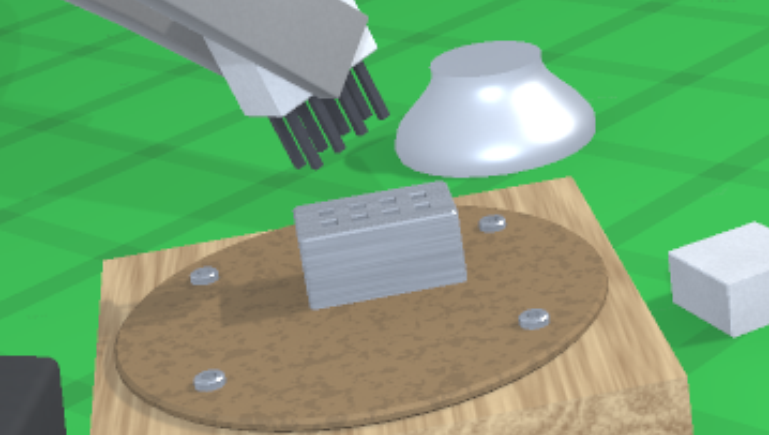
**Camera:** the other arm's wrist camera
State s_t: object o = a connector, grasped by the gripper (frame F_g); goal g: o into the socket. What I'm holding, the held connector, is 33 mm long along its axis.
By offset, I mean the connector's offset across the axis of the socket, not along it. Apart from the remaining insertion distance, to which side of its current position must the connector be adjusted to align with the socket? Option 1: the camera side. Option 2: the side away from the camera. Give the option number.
1

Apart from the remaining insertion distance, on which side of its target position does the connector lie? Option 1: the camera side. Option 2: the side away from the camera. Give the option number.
2

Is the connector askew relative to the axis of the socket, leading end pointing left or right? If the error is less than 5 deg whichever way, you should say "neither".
Right

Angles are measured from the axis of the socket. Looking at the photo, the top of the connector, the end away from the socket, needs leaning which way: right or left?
right

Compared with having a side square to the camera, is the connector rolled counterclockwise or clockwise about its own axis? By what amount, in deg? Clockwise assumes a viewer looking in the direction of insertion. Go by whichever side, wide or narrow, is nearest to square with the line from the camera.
29 deg counterclockwise

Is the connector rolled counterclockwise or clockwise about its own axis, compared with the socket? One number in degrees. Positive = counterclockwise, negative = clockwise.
33

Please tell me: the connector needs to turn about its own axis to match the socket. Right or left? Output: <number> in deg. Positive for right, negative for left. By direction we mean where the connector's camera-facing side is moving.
-33

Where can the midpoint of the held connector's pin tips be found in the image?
(343, 141)

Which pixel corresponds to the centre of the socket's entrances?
(373, 209)

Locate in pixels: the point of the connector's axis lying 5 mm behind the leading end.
(329, 115)

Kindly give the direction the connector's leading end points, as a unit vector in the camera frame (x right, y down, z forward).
[0.40, 0.84, 0.37]

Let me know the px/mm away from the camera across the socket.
2.2

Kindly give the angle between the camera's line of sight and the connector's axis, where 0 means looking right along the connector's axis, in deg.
72

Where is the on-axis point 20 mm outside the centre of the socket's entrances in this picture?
(354, 93)

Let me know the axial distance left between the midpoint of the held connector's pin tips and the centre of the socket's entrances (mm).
10

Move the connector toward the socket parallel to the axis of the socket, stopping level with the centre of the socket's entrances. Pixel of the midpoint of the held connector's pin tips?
(352, 199)

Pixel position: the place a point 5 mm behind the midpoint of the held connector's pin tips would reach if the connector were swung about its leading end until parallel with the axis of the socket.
(338, 113)
